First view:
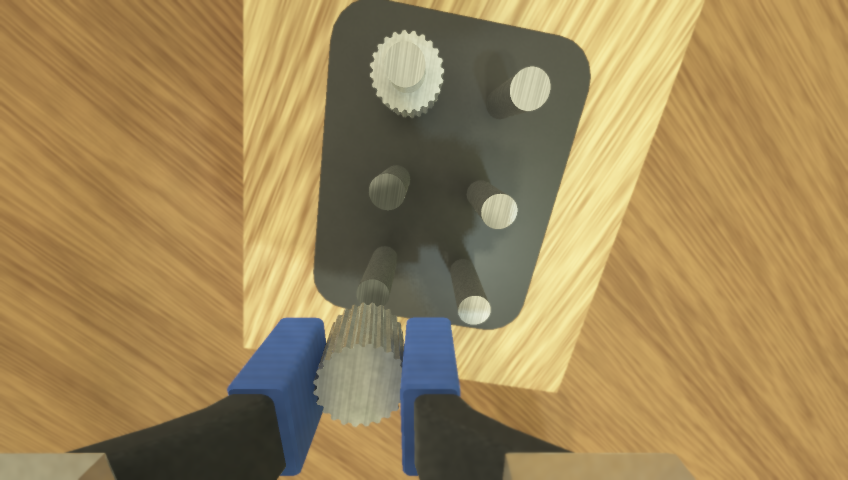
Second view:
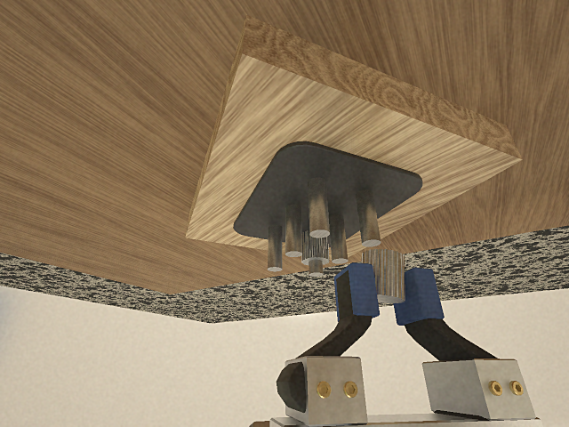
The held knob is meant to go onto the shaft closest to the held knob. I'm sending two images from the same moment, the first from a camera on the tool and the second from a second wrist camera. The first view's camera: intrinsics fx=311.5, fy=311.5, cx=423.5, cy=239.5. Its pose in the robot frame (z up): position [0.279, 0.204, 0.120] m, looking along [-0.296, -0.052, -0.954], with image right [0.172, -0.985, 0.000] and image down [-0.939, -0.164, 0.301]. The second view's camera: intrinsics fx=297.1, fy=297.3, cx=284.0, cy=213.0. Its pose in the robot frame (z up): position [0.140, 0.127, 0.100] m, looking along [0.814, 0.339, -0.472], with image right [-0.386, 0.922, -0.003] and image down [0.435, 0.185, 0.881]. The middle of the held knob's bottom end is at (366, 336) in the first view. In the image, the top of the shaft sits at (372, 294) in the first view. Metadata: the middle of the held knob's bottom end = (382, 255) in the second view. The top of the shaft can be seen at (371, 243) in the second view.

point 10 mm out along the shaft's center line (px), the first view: (365, 315)
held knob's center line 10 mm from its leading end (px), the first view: (364, 360)
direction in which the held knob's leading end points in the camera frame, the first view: [-0.13, -0.21, 0.97]
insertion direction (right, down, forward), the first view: [0.00, -0.30, 0.95]
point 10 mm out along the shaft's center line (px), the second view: (374, 264)
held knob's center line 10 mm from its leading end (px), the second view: (382, 279)
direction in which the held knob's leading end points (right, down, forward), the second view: [0.15, -0.90, 0.41]
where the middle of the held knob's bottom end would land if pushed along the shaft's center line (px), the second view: (379, 237)
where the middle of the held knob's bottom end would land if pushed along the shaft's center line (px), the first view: (372, 317)

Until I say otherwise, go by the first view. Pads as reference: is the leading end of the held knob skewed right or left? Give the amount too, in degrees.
7° left

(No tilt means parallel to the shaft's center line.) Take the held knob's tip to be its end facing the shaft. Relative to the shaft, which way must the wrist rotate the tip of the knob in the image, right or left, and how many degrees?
Right, 5 degrees

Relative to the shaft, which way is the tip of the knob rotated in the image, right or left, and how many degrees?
Left, 5 degrees

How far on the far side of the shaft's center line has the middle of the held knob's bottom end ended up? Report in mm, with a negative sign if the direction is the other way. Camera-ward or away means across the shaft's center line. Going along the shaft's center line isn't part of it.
6.4

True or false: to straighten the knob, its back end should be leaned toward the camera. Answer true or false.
false

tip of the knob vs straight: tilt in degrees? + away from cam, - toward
+7°
